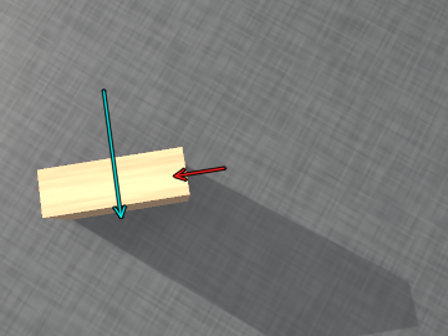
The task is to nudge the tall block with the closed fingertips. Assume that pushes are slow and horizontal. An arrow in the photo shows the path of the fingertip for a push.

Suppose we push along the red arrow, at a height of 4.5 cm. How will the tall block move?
It slides along with almost no turn.
